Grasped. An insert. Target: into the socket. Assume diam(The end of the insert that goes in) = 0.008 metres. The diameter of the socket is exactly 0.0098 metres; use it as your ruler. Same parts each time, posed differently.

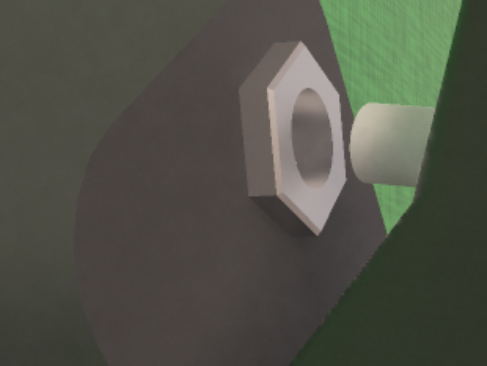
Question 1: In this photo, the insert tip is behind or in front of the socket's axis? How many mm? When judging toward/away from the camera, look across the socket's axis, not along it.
Behind, 3.5 mm
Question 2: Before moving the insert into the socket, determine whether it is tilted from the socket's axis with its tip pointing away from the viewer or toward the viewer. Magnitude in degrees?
Away, 8°
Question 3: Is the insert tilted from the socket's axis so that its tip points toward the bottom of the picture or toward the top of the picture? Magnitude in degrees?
Up, 7°

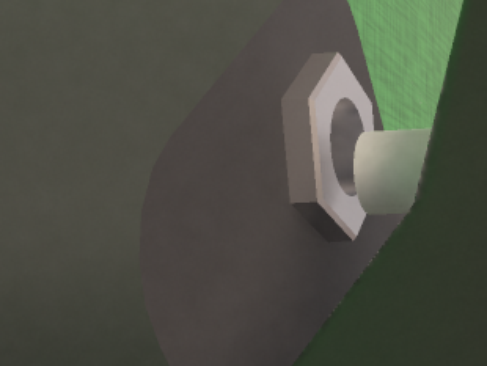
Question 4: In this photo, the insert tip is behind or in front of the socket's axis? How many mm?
In front, 2.6 mm
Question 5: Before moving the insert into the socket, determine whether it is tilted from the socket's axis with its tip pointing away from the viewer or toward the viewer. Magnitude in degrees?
0°
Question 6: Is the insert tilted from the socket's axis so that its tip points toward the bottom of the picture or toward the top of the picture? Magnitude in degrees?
0°

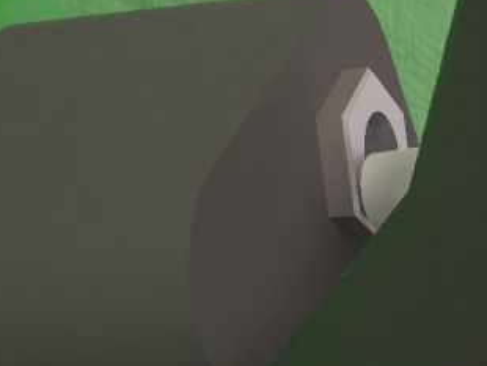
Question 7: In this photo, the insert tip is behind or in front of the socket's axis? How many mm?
In front, 3.1 mm
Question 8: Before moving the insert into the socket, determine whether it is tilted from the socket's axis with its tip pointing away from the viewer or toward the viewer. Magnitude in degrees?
Away, 3°
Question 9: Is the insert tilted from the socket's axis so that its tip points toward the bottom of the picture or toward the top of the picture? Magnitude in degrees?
Down, 2°

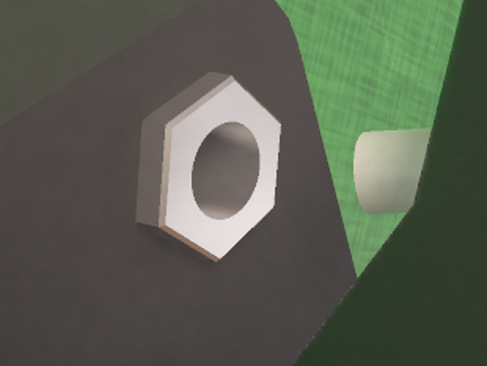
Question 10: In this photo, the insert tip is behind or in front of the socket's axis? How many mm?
Behind, 1.8 mm
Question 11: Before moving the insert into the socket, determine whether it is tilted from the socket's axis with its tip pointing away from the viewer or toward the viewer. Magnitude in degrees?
Toward, 10°
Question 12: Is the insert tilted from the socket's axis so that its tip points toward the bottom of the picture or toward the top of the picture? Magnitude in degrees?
Down, 14°

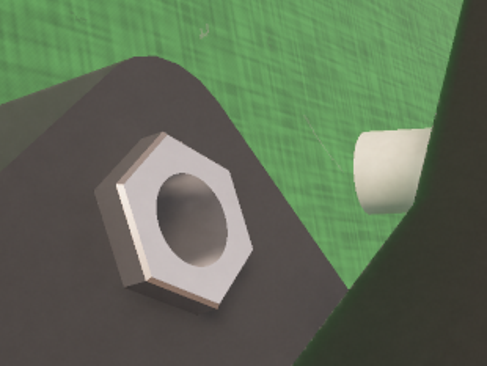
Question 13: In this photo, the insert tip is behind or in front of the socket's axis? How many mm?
Behind, 0.5 mm
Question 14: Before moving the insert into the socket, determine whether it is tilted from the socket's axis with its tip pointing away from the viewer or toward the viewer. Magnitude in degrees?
Toward, 9°
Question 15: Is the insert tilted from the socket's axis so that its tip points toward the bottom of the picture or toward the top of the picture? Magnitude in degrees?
Up, 13°

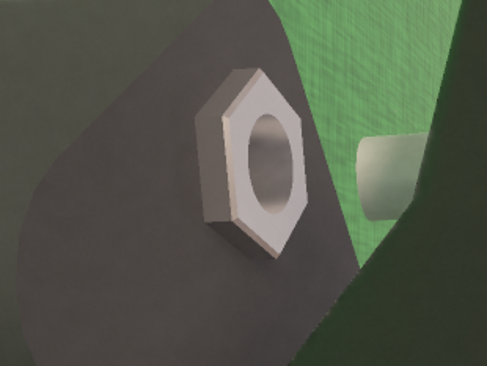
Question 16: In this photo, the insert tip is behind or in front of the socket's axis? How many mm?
In front, 2.2 mm
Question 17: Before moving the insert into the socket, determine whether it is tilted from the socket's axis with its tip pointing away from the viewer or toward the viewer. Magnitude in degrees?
Toward, 4°
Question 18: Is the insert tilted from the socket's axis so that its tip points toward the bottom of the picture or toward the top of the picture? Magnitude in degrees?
Down, 1°
